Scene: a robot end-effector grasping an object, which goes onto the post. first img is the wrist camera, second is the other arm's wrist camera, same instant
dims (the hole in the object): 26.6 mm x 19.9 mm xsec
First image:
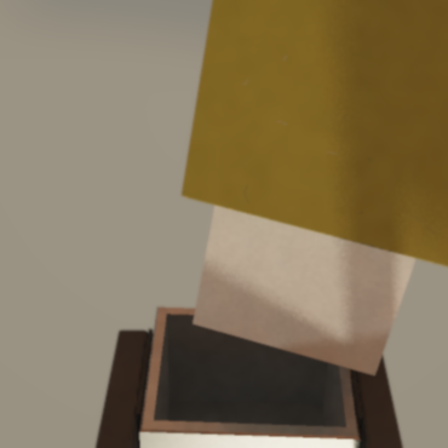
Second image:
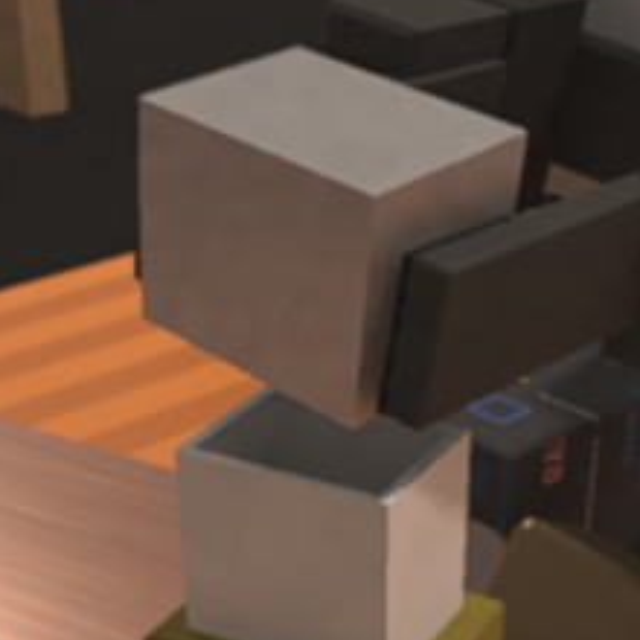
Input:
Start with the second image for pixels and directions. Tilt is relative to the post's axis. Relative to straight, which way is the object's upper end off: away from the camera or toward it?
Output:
Its upper end is off toward the camera.
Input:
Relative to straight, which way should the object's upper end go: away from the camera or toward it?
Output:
Its upper end should go away from the camera.
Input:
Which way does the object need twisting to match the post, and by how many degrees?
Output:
Counterclockwise, 11°
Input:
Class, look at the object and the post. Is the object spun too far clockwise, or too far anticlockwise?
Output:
clockwise
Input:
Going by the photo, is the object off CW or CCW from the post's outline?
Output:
It's off 11° CW.
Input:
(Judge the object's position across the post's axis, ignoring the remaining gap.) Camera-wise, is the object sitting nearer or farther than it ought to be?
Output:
farther
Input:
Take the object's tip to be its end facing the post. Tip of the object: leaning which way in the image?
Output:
Left
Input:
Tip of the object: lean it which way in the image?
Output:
Right
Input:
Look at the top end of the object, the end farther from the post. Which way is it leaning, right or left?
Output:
Right
